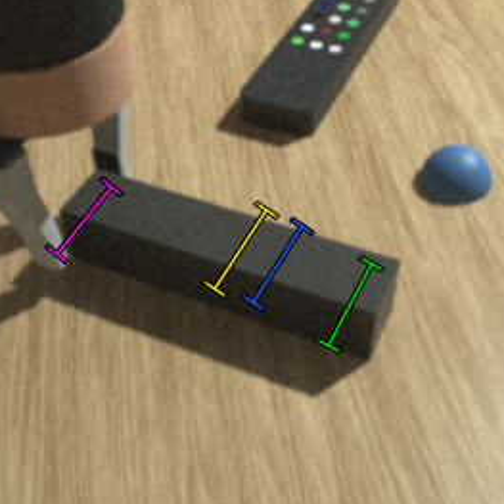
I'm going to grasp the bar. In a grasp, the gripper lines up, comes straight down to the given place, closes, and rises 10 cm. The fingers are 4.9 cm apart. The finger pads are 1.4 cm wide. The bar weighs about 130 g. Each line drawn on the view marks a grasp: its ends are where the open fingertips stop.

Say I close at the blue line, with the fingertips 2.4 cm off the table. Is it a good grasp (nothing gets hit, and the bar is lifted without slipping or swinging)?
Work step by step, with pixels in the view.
Open fingertips: (253, 302) and (302, 226)
Way in: clear.
The fingers overlap it by 0.7 cm from their tips.
Width at the pads: 3.1 cm
Once gripped, the pads press on it head-on.
Weight: about 130 g
Center of mass: (225, 259), 2.6 cm horizontally from the middle of where it's gripped
The pads can hold that.
Answer: Yes
